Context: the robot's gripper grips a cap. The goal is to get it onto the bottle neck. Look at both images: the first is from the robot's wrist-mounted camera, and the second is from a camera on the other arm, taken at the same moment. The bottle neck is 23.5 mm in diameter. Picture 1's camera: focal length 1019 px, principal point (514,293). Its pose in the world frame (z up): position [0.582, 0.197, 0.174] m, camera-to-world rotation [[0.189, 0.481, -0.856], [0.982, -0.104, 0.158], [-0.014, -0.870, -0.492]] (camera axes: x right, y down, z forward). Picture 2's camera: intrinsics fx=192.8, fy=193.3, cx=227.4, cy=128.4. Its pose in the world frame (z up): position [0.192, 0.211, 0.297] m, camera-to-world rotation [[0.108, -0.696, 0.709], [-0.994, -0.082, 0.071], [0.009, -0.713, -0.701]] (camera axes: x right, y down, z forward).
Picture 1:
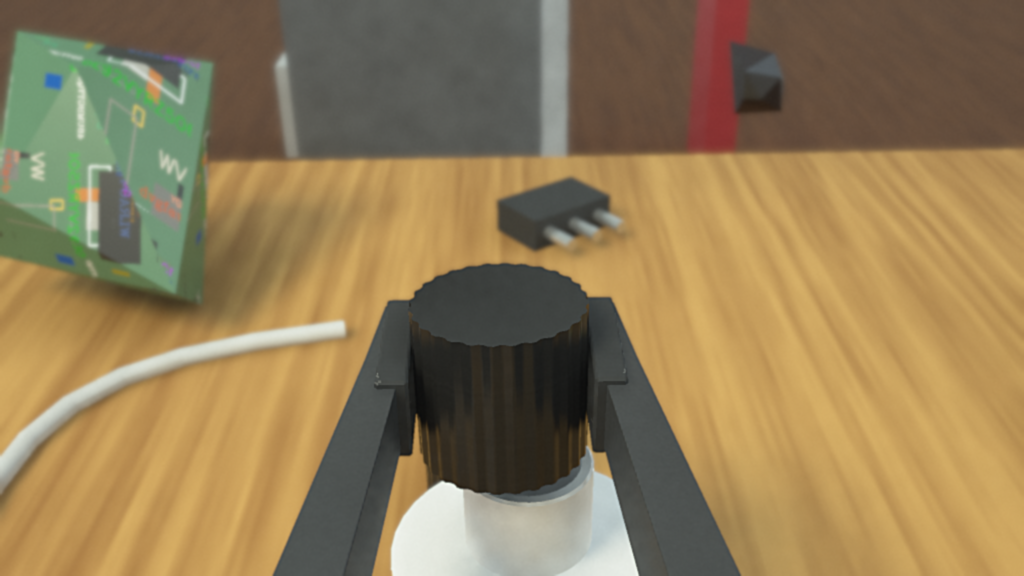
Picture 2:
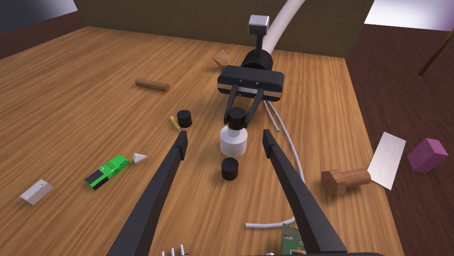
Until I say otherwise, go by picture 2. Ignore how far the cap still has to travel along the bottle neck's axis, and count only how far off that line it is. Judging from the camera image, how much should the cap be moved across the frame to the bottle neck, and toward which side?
4.2 mm toward the left
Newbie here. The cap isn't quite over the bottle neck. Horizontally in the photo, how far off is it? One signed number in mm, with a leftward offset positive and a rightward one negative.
-4.2 mm
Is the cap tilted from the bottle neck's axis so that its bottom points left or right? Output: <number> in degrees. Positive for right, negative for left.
0
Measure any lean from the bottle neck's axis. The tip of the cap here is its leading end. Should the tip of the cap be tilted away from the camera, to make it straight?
No
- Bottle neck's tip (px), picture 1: (527,460)
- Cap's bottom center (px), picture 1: (503,442)
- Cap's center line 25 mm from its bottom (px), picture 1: (499,316)
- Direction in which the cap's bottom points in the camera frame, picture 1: [0.02, 0.89, 0.46]
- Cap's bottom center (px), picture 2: (236,124)
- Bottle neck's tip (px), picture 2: (234,125)
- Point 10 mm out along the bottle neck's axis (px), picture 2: (234,121)
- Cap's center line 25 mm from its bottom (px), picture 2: (237,113)
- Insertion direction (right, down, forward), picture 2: [-0.01, 0.71, 0.70]
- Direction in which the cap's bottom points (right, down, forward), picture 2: [-0.01, 0.68, 0.73]
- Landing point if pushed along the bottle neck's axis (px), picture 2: (236,126)
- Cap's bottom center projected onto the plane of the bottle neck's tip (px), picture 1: (504,461)
